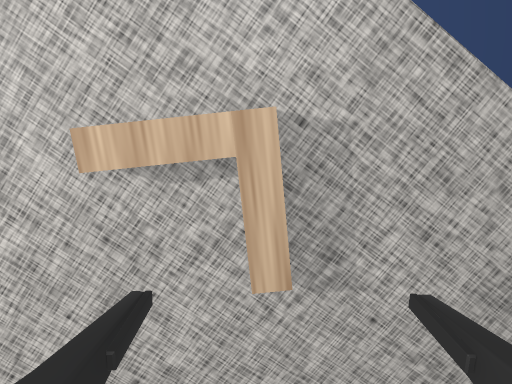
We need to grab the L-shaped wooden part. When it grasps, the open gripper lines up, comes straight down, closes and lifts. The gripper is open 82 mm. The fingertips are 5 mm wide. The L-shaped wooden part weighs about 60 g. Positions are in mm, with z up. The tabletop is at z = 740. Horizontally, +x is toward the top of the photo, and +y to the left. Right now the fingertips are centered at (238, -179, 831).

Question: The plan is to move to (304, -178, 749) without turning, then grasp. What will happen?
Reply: A finger catches its edge, and pushes it aside.
